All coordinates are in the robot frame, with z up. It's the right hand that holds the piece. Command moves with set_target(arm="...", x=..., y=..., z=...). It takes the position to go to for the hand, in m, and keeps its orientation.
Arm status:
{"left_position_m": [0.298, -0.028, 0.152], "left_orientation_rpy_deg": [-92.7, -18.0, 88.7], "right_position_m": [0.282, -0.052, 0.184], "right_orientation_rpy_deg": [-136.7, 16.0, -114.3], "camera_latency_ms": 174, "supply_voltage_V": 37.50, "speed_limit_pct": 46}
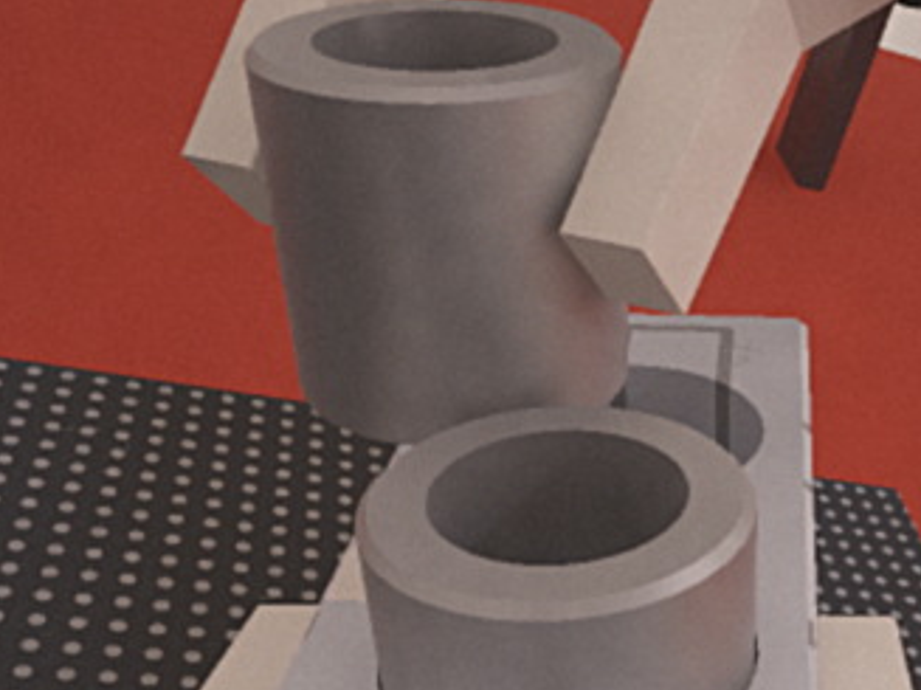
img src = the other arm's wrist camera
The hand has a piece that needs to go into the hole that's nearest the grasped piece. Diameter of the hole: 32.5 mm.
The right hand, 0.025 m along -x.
set_target(arm="right", x=0.257, y=-0.052, z=0.184)

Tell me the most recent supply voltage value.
37.50 V
